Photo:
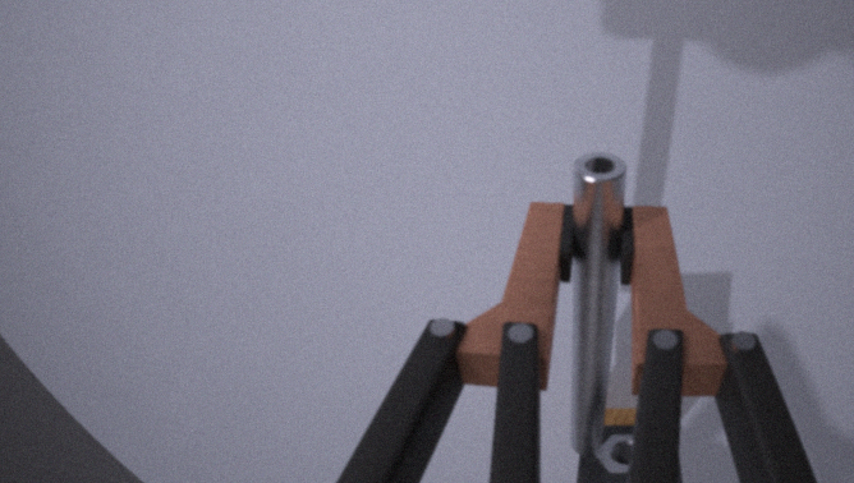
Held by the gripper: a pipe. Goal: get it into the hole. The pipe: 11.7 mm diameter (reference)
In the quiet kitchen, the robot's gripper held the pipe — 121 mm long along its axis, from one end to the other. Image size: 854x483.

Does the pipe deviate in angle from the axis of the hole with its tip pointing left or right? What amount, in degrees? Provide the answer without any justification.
3° left

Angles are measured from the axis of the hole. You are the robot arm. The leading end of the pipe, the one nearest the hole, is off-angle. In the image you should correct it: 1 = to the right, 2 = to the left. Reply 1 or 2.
1

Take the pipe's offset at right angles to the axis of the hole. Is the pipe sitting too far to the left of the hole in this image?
Yes

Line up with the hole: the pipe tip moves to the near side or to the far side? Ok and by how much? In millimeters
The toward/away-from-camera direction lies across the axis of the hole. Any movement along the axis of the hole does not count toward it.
2 mm to the near side

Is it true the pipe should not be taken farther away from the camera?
Yes

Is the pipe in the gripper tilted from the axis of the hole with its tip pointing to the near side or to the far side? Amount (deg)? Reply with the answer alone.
23° to the far side

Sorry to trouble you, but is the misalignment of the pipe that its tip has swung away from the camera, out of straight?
Yes
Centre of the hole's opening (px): [628, 452]
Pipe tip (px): [586, 441]
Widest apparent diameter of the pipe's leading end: 32 px
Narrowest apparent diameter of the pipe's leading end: 27 px
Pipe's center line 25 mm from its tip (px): [588, 406]
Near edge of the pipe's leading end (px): [585, 455]
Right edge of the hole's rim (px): [646, 452]
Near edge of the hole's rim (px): [629, 463]
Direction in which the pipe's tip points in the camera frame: [0.04, 0.81, 0.59]
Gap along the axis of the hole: 4 mm
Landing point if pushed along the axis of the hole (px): [586, 449]
